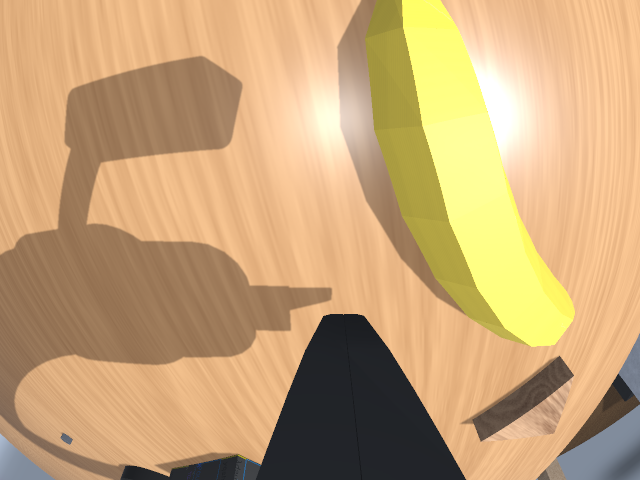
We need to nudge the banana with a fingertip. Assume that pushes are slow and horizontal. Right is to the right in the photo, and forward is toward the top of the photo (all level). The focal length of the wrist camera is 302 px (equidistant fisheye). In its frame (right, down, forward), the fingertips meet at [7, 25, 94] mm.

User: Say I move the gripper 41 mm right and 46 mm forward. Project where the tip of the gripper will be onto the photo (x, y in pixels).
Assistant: [491, 181]

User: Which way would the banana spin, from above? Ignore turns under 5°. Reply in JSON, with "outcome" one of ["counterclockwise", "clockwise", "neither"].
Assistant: {"outcome": "clockwise"}
